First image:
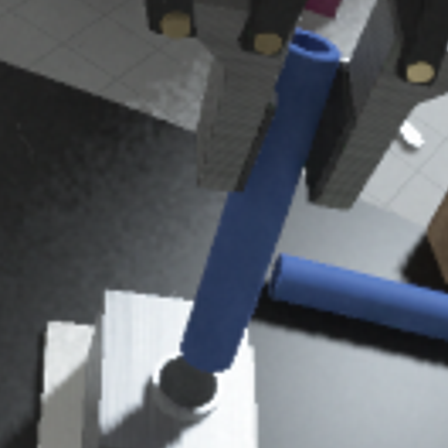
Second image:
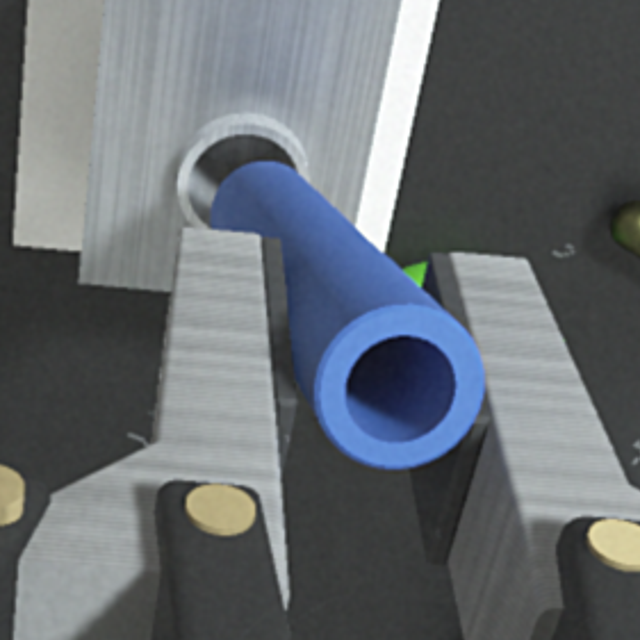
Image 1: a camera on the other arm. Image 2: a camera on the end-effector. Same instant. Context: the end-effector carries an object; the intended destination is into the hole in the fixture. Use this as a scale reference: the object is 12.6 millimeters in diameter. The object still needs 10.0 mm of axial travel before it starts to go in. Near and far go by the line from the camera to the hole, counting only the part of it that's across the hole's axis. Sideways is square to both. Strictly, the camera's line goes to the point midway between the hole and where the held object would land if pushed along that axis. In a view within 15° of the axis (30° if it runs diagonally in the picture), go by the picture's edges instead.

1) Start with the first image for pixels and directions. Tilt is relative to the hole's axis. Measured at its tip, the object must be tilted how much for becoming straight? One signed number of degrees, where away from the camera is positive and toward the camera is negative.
+16°
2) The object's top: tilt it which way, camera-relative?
Toward the camera.
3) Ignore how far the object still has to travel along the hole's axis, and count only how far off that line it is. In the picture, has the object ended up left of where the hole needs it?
No
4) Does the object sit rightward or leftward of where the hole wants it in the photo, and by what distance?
Rightward, 1 mm
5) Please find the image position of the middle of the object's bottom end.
x=206, y=353
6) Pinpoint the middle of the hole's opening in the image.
x=188, y=381
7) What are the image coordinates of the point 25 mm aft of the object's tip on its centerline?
x=238, y=260
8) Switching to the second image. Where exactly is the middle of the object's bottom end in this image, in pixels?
x=263, y=215
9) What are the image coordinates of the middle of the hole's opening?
x=243, y=186
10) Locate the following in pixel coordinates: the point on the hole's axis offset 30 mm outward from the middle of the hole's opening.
x=255, y=304
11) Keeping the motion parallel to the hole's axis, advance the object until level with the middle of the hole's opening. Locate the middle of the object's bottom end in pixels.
x=259, y=179
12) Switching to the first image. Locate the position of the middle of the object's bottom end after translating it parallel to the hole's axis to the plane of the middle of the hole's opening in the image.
x=196, y=378
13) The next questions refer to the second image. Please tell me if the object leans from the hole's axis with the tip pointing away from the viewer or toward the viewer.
Away
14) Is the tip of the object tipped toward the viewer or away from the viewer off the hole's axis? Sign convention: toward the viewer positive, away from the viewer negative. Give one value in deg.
-15
